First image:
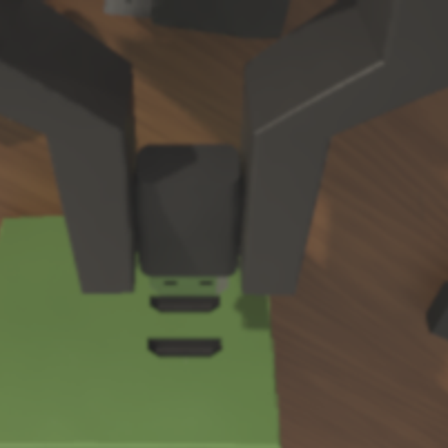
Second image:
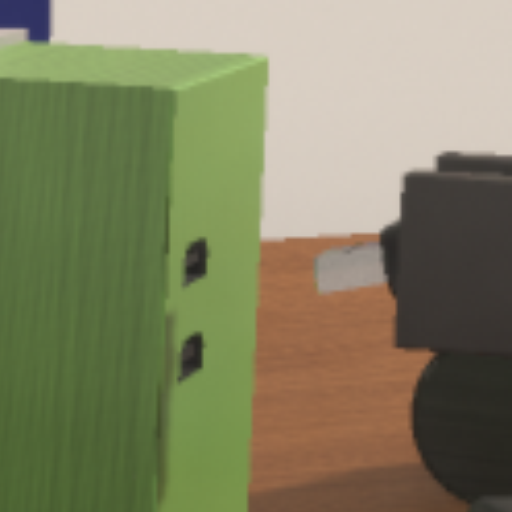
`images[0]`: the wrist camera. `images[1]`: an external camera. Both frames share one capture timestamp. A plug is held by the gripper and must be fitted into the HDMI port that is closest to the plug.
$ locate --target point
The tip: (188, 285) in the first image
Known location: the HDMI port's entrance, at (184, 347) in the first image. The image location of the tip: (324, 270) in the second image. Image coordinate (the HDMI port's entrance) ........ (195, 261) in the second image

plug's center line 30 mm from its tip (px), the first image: (188, 176)
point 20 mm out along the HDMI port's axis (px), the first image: (184, 271)
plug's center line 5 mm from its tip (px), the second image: (363, 264)
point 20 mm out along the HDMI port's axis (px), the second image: (352, 272)
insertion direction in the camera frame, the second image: [-0.94, -0.06, 0.34]
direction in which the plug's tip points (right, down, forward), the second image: [-0.92, 0.17, 0.35]
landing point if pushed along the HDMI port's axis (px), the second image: (194, 261)
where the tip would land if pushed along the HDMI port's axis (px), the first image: (188, 347)

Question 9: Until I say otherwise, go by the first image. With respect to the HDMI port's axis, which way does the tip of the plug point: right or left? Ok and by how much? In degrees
0 deg

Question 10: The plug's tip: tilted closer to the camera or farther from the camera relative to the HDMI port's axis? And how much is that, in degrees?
farther, 14 deg

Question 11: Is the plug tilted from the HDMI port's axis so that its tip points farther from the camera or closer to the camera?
farther

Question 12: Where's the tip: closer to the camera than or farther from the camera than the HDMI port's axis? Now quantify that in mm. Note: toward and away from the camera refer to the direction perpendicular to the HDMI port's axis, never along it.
closer, 0.1 mm

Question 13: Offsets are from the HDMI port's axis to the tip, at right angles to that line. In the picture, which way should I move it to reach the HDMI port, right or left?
left

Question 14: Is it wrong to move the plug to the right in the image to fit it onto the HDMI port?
Yes

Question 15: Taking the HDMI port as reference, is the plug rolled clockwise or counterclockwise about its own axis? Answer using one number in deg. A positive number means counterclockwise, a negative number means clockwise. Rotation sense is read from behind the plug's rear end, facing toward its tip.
0
